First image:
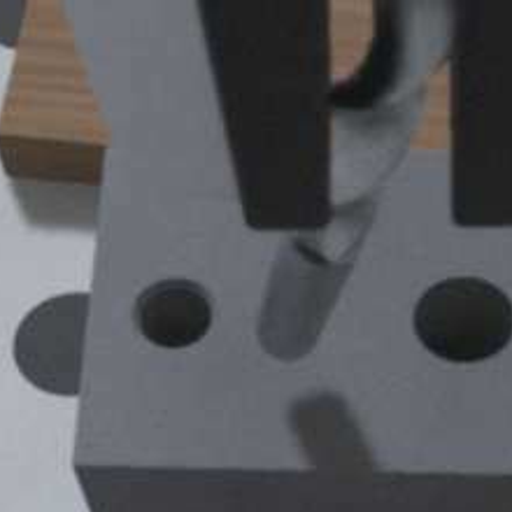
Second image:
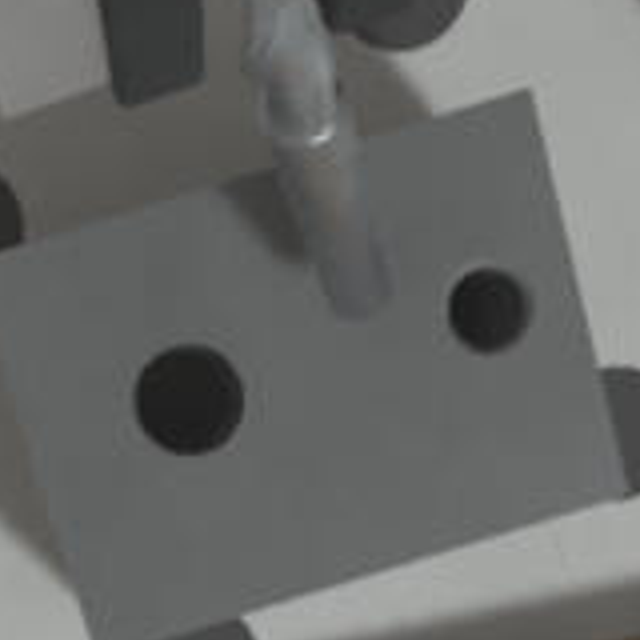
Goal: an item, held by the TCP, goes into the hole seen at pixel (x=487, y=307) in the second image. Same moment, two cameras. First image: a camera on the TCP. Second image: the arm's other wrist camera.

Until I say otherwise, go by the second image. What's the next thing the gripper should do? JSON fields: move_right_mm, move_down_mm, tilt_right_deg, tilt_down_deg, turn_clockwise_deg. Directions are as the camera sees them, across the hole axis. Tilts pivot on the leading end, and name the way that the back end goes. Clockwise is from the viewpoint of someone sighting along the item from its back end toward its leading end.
{"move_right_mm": 14.9, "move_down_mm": 1.4, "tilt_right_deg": 16, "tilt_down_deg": 19, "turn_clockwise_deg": 0}
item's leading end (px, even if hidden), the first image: [286, 329]
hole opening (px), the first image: [174, 313]
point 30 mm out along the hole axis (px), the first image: [131, 114]
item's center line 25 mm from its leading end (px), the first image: [311, 265]
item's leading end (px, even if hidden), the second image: [360, 290]
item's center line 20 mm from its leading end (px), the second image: [332, 204]
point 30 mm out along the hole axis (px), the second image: [567, 286]
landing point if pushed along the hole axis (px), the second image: [352, 293]
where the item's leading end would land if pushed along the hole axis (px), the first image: [289, 356]
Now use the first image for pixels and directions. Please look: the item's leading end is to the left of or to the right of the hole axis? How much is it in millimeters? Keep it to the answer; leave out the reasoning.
12.5 mm right
